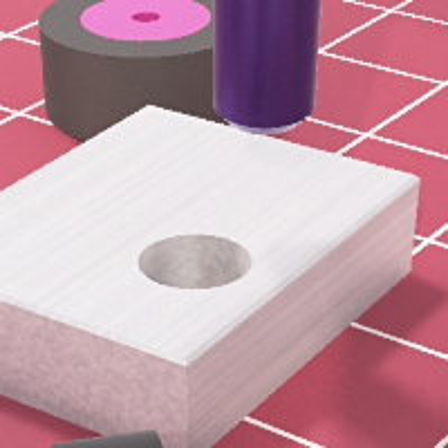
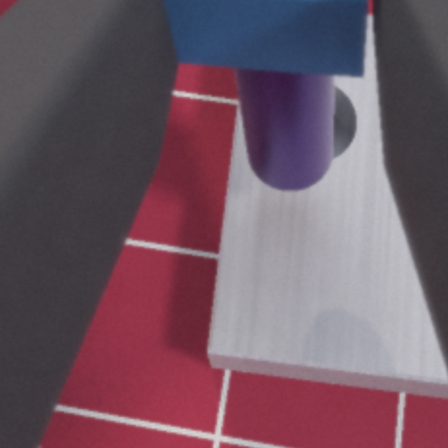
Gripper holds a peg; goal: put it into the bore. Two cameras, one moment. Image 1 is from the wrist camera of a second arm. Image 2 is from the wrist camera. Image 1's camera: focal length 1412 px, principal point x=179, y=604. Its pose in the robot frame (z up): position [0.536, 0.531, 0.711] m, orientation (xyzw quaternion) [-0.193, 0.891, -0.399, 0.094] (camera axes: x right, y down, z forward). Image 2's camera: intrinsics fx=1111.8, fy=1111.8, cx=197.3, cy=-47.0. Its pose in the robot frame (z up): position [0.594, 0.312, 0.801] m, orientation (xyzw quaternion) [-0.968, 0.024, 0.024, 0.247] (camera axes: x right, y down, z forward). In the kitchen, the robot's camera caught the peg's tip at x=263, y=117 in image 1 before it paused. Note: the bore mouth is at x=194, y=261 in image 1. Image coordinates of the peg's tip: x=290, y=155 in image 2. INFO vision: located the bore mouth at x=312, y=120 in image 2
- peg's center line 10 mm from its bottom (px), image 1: x=265, y=40
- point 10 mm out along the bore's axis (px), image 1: x=194, y=189
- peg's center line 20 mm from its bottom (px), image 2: x=286, y=98
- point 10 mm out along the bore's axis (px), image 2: x=314, y=99
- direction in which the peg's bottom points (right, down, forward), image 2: [0.10, 0.54, 0.84]
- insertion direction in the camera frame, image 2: [0.06, 0.48, 0.88]
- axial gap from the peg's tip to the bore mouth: 15.9 mm
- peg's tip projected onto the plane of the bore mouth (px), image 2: x=289, y=185
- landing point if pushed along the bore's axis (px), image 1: x=260, y=231
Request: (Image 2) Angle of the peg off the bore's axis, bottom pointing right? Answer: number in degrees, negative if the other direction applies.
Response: 2.6
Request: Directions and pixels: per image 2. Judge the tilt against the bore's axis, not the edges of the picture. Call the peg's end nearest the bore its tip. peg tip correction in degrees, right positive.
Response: -2.6
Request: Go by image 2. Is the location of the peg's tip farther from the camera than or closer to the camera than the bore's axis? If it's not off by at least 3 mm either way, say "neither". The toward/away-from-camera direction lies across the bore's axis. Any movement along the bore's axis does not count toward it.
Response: closer
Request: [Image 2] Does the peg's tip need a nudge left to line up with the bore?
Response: no
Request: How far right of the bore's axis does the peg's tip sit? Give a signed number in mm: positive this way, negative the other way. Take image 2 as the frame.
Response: -3.1
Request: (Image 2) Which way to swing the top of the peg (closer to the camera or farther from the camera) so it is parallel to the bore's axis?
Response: closer
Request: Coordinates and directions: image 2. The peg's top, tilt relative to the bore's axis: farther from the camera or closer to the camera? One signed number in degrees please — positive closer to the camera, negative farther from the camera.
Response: -4.1
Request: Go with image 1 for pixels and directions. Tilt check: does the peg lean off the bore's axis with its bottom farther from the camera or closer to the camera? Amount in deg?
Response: 4.8 deg farther
